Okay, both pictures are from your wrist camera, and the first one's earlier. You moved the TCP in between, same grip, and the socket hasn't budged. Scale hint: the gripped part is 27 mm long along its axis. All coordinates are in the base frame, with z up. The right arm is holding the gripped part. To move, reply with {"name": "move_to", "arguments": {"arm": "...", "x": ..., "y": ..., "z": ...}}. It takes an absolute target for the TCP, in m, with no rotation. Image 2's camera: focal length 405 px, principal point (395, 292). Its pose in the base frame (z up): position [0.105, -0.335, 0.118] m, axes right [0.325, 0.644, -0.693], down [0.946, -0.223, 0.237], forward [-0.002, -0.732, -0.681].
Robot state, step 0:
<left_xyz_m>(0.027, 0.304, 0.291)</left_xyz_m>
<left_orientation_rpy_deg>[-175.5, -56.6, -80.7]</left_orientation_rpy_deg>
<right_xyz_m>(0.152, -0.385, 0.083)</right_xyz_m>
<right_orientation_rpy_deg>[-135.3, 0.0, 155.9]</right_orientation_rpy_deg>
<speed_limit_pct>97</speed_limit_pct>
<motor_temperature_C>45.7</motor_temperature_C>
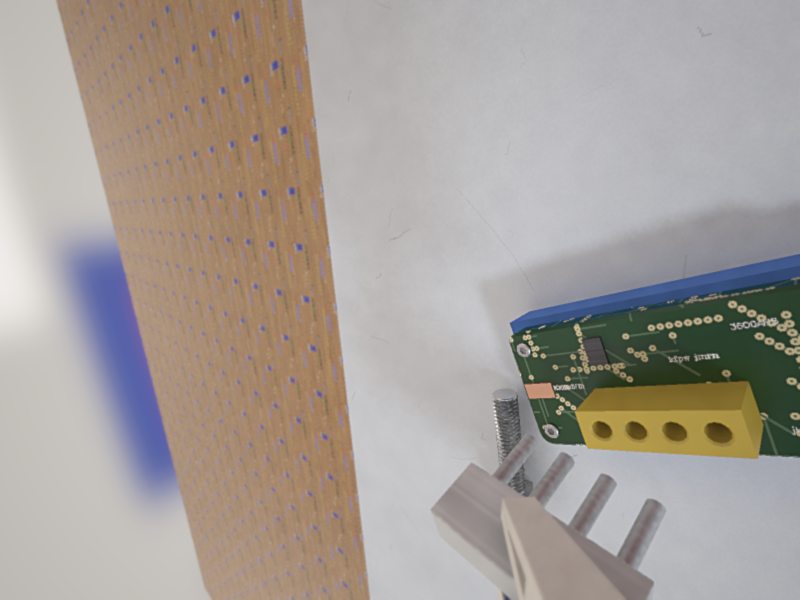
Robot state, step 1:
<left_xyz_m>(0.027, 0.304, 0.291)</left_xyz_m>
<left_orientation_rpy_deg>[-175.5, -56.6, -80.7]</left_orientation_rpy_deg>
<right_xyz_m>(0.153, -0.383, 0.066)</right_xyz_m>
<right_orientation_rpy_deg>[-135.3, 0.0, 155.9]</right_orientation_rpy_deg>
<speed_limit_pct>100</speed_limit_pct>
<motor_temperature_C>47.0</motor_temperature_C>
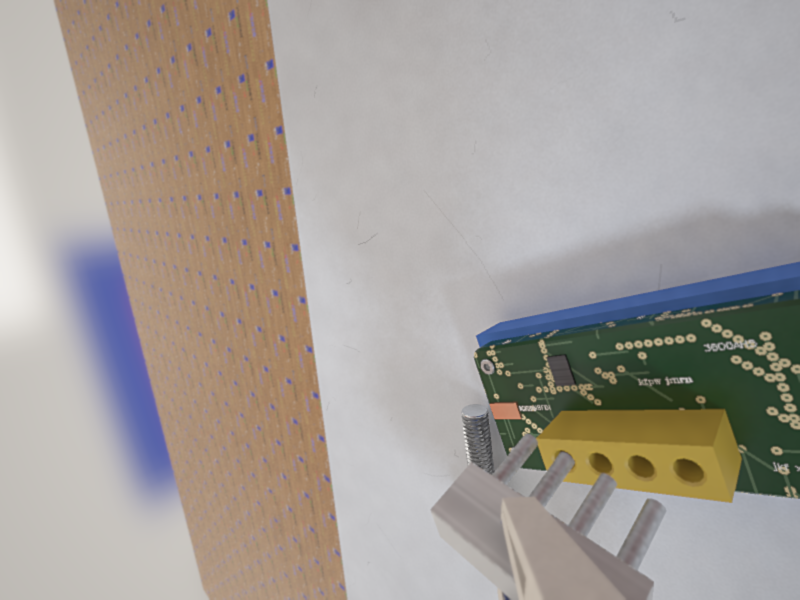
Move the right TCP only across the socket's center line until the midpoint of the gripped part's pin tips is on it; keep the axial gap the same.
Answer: {"name": "move_to", "arguments": {"arm": "right", "x": 0.157, "y": -0.381, "z": 0.066}}

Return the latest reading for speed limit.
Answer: 100%

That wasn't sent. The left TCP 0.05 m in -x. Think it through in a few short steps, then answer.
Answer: Now at (0.027, 0.304, 0.291)
Move by (-0.050, 0.000, 0.000)
x: 0.027 - 0.050 = -0.023
y: 0.304 + 0.000 = 0.304
z: 0.291 + 0.000 = 0.291
=> {"name": "move_to", "arguments": {"arm": "left", "x": -0.023, "y": 0.304, "z": 0.291}}
